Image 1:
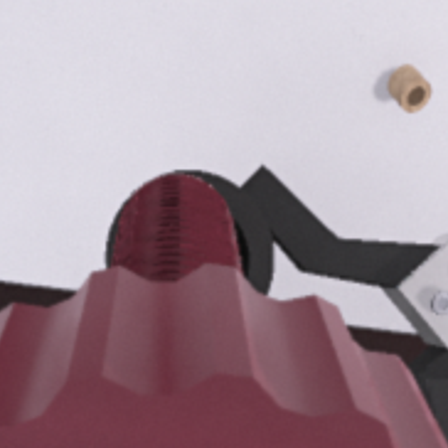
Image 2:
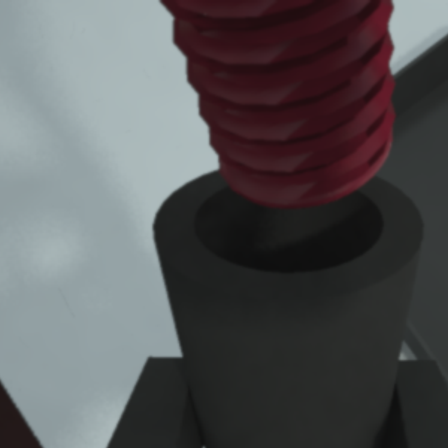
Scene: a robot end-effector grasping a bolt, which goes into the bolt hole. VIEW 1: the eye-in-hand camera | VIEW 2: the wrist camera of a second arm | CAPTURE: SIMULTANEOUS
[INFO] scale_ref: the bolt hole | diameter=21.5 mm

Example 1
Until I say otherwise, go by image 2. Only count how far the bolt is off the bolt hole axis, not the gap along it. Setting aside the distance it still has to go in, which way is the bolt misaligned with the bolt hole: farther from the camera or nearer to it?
Farther

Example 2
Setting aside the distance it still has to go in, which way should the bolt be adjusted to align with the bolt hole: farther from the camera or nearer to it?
Nearer

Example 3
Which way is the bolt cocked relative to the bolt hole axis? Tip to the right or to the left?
right

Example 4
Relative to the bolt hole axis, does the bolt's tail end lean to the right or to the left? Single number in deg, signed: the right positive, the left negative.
-10

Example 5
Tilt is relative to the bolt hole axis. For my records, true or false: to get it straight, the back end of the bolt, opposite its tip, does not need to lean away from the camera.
False

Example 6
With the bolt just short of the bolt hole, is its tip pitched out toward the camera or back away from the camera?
Back away from the camera

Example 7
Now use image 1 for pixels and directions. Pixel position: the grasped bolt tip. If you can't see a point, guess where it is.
(176, 231)

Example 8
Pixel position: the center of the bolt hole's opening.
(189, 261)

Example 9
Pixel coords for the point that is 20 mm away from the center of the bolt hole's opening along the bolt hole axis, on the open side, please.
(186, 265)

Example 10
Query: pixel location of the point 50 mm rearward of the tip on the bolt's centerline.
(177, 353)

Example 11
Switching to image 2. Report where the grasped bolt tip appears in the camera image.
(305, 149)

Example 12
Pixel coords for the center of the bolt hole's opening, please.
(289, 218)

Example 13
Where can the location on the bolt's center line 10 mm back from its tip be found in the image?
(288, 51)

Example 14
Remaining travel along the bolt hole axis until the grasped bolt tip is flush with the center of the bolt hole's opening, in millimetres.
5.3 mm

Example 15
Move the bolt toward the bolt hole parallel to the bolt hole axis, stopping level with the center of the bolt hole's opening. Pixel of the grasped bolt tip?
(305, 196)

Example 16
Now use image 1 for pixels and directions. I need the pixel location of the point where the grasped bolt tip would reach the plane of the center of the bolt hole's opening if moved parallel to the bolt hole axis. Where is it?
(178, 231)
